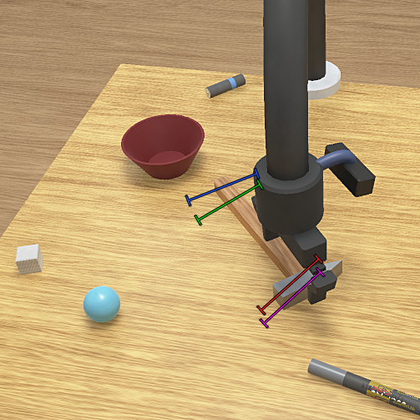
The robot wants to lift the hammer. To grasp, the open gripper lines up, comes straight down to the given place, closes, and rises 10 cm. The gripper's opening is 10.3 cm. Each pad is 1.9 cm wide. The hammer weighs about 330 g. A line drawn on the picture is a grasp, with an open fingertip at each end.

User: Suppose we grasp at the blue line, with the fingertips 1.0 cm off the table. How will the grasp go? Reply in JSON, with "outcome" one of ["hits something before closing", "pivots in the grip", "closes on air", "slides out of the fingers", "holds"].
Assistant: {"outcome": "pivots in the grip"}
